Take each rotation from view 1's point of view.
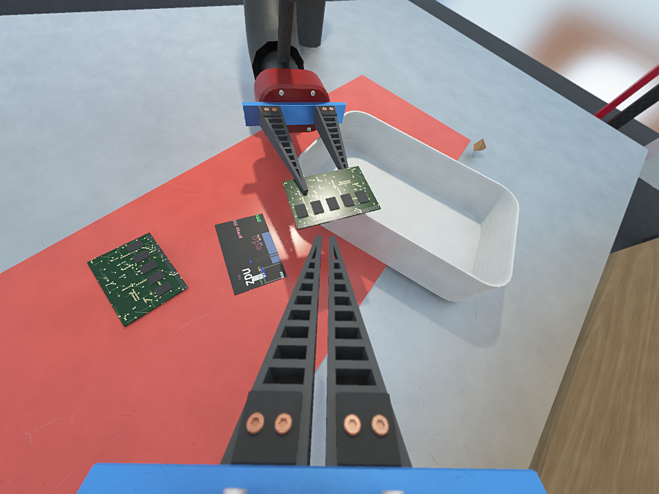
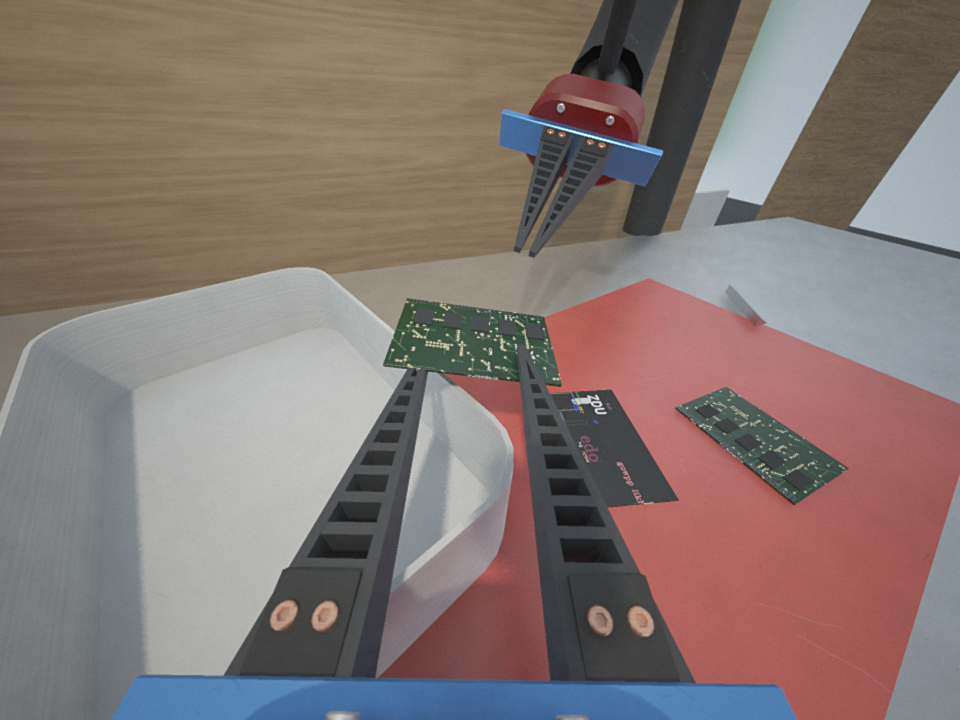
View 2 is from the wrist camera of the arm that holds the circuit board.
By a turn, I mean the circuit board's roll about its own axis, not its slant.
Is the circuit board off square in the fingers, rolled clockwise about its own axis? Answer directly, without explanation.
no
